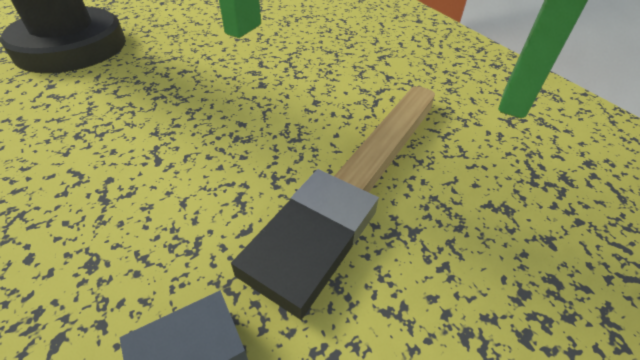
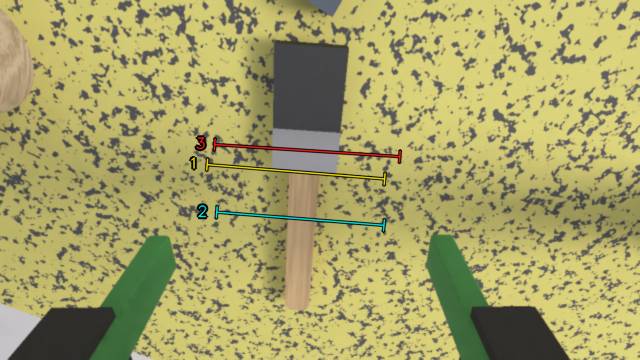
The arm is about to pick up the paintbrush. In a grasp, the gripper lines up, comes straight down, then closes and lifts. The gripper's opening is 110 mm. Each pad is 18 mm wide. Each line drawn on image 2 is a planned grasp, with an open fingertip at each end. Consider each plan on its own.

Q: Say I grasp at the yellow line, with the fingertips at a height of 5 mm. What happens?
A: It's held firmly, and lifts cleanly.

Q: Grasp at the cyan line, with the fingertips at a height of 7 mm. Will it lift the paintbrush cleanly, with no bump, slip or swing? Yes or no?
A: Yes
